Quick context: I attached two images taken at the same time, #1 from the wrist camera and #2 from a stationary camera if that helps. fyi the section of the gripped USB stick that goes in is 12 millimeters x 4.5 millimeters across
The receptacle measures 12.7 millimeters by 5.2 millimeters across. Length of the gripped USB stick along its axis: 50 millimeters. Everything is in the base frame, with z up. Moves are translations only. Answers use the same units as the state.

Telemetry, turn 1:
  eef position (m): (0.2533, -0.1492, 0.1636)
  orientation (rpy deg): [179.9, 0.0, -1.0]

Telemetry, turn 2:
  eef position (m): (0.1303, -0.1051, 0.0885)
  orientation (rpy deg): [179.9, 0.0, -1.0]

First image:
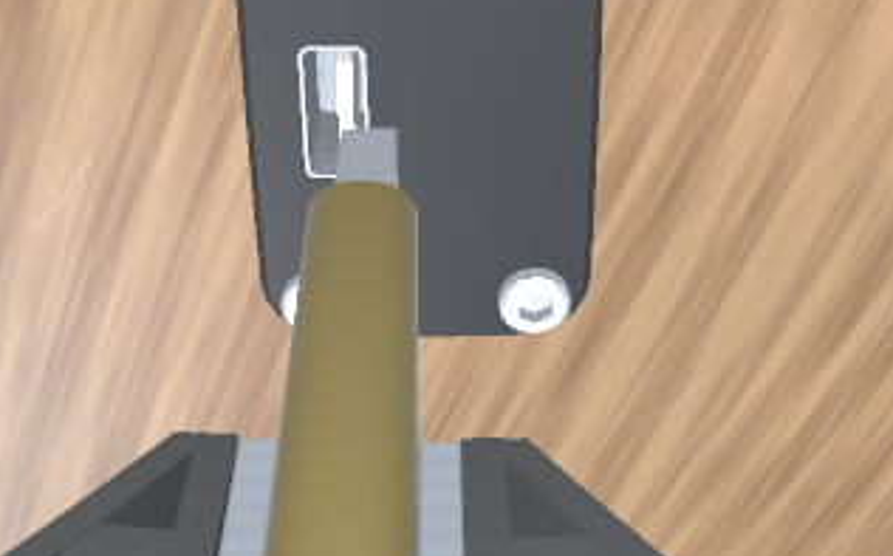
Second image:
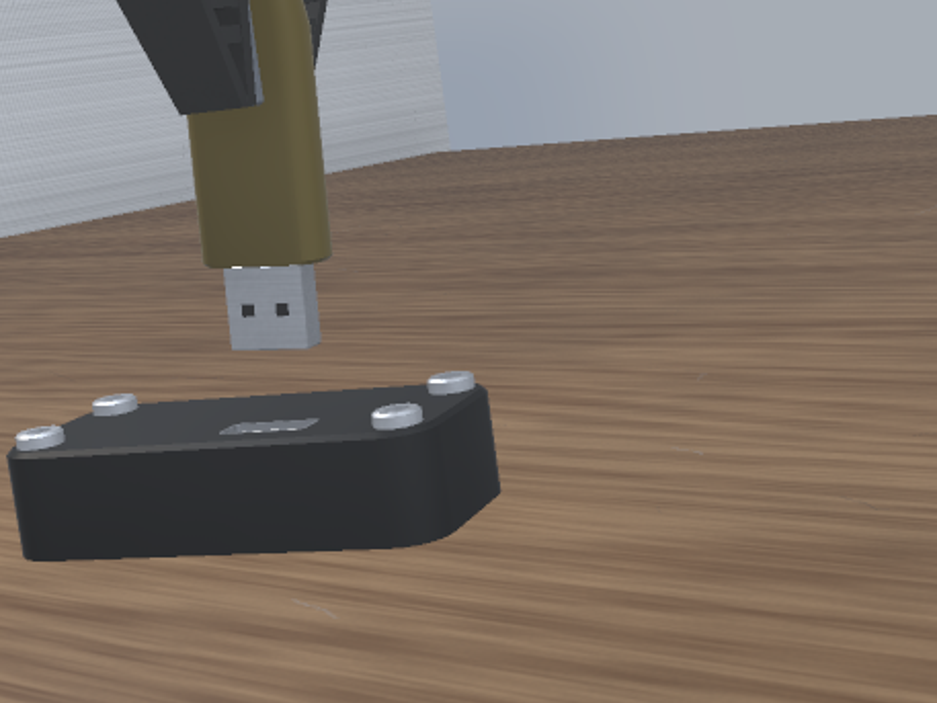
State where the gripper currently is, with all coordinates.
(0.1303, -0.1051, 0.0885)
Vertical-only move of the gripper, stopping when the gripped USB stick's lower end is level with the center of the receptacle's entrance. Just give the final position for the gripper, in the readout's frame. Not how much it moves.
(0.1303, -0.1051, 0.0780)
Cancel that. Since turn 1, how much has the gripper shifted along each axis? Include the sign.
(-0.1230, 0.0441, -0.0751)
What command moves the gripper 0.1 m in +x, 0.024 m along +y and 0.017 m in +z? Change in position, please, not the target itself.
(0.1000, 0.0240, 0.0170)
